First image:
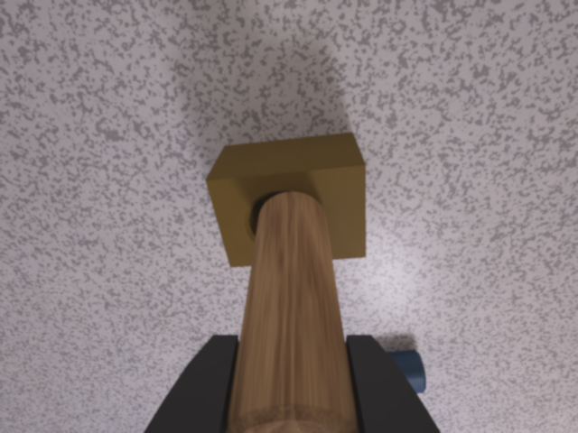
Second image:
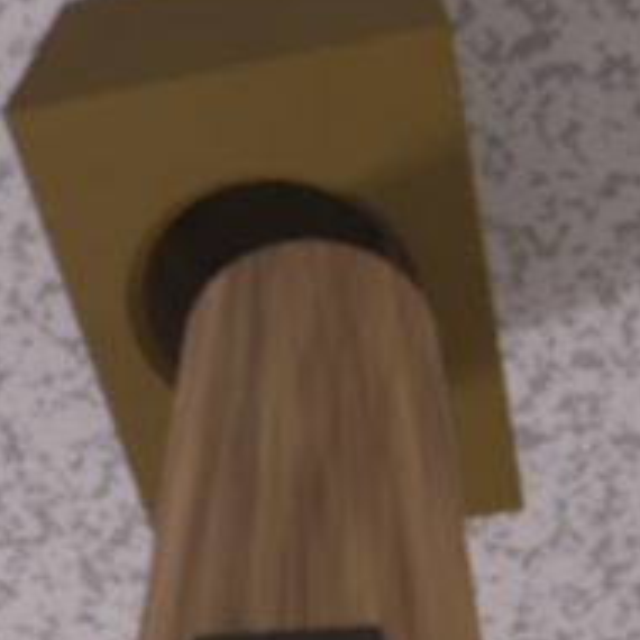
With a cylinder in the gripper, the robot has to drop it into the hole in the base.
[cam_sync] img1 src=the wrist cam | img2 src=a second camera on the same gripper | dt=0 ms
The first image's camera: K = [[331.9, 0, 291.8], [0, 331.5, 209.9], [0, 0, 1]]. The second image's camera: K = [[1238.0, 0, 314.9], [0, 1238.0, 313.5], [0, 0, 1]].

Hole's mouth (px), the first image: x=282, y=224
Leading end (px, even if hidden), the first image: x=292, y=218
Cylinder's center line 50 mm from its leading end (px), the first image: x=292, y=308
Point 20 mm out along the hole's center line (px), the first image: x=279, y=252
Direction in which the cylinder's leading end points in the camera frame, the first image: [0.00, -0.53, 0.85]
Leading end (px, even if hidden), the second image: x=311, y=341
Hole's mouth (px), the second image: x=272, y=305
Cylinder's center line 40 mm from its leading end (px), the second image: x=309, y=589
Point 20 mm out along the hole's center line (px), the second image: x=268, y=404
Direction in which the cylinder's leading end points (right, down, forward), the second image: [0.00, -0.53, 0.85]
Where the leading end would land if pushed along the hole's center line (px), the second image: x=311, y=334
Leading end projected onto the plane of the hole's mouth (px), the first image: x=292, y=216
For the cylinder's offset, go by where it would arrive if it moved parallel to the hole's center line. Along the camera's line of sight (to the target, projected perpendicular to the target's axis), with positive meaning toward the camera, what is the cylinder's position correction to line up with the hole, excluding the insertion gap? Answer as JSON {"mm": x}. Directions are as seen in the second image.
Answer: {"mm": 3.9}
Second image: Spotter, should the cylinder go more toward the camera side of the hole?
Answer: Yes
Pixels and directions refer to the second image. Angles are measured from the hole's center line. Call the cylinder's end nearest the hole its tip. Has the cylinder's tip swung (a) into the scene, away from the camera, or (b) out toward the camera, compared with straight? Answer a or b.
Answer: b
